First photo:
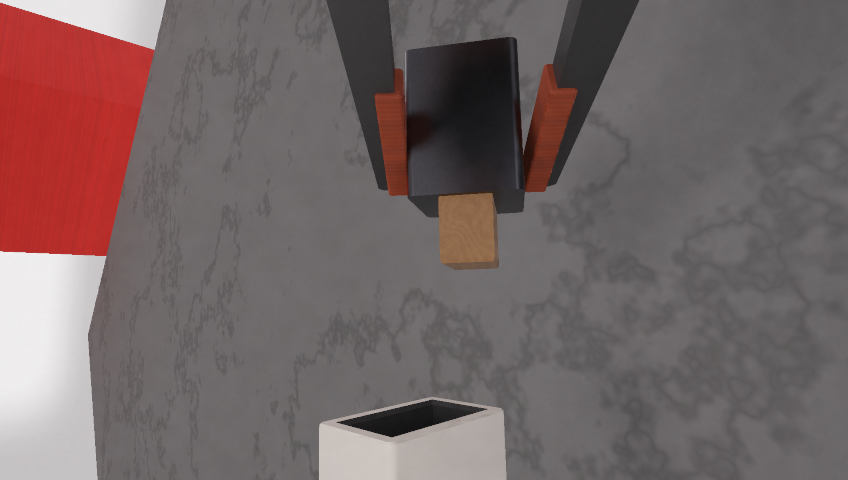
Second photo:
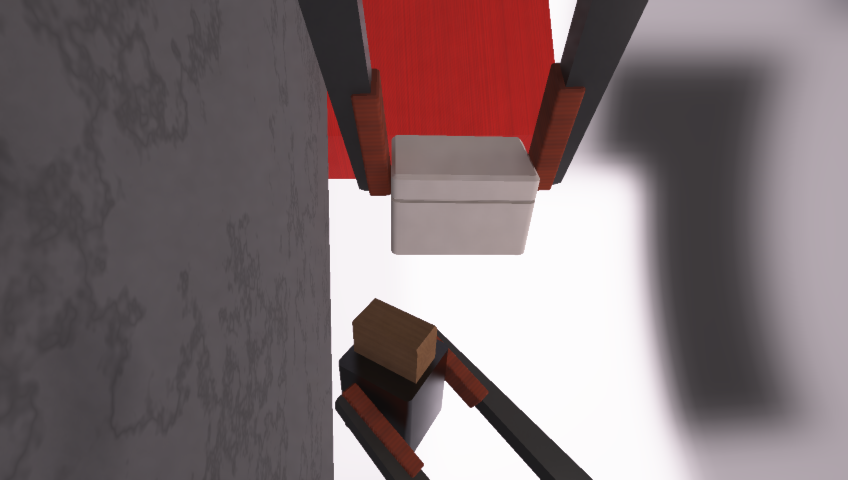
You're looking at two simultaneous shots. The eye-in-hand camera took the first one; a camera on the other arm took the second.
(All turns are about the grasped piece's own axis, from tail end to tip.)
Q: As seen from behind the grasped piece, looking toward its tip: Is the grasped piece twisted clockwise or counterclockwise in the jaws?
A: Clockwise

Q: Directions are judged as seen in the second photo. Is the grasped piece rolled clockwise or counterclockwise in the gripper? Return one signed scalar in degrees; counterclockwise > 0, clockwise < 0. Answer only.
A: 10

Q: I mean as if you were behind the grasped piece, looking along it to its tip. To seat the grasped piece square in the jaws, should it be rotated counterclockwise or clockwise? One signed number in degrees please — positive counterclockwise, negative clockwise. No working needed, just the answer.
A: 10
